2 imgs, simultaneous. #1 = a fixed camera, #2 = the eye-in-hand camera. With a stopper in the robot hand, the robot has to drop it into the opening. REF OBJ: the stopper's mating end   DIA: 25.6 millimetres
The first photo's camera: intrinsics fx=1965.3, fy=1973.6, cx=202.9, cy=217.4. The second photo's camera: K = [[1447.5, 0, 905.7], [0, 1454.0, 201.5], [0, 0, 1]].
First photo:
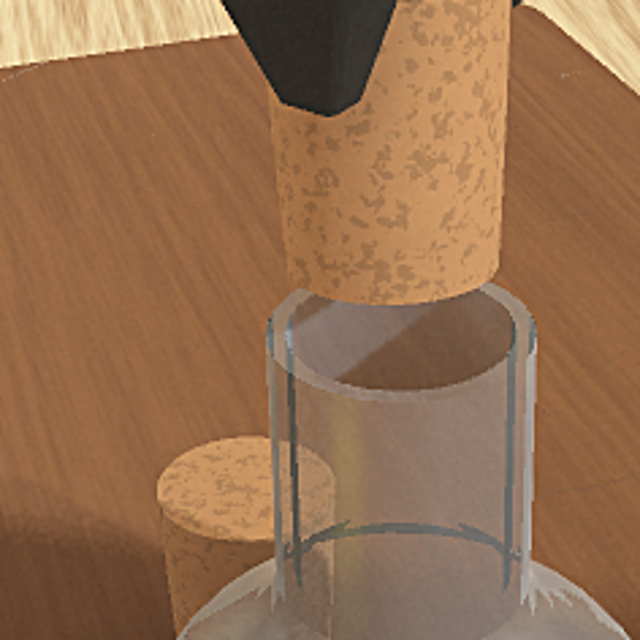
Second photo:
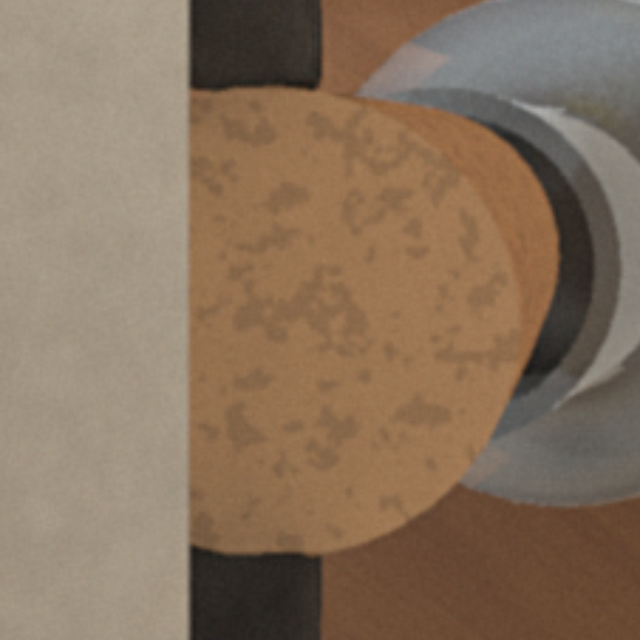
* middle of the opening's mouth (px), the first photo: x=400, y=329
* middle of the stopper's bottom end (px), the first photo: x=392, y=263
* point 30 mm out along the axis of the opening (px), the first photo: x=398, y=89
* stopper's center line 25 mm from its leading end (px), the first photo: x=385, y=48
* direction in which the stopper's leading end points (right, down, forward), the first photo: [0.06, 0.94, 0.34]
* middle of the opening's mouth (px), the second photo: x=440, y=267
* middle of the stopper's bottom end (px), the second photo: x=407, y=254
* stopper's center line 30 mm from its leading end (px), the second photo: x=294, y=316
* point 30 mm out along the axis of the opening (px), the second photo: x=310, y=287
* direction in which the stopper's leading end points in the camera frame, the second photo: [-0.12, -0.09, 0.99]
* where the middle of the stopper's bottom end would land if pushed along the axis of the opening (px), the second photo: x=440, y=250
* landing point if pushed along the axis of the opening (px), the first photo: x=393, y=335
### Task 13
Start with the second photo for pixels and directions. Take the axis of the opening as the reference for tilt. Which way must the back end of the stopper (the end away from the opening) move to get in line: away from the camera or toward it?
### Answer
Away from the camera
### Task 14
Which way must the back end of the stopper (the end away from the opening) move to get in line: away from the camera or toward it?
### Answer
Away from the camera
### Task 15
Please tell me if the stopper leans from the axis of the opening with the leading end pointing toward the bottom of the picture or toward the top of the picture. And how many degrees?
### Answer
up, 5.6°
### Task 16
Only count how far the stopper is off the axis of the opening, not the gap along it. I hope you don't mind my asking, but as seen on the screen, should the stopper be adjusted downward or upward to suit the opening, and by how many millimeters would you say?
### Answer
Downward, 1.4 mm
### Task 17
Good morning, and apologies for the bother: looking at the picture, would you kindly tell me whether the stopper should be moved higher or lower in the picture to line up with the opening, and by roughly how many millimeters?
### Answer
Lower, by 1.4 mm
